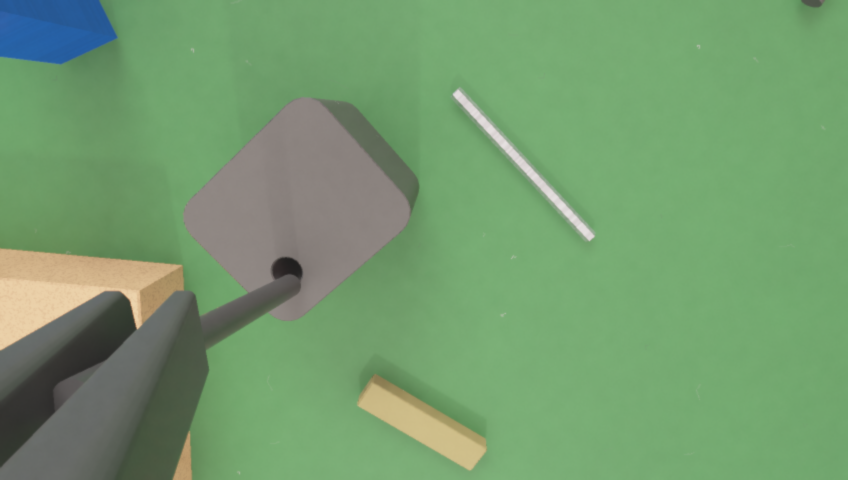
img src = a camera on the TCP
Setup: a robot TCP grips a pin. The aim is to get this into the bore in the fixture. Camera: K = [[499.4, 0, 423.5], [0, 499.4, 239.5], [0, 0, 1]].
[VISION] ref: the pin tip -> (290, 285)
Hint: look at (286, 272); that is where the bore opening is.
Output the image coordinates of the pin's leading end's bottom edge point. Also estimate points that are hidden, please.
(290, 296)
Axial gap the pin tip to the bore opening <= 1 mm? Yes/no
yes
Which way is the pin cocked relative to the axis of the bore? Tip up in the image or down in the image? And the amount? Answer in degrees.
down, 8°
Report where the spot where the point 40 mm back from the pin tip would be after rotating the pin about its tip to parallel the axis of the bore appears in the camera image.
(225, 357)
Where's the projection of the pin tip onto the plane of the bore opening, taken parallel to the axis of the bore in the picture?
(290, 284)
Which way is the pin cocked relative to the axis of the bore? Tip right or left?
right
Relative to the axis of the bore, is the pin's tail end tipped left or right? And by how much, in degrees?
left, 3°
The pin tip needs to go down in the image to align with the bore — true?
no
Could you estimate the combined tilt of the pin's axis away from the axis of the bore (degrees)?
9°
